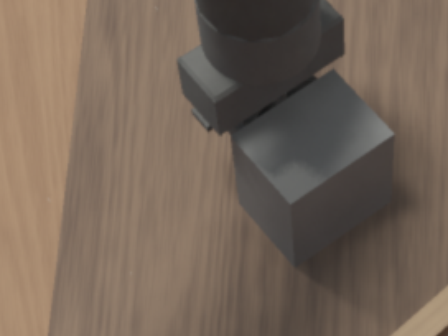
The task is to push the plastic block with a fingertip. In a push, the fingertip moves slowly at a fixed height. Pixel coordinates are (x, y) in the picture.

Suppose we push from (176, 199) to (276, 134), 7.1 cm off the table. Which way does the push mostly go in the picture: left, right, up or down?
right

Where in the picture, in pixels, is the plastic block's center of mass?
(313, 169)

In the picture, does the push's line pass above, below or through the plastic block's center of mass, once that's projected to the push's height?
Above it

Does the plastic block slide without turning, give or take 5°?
No
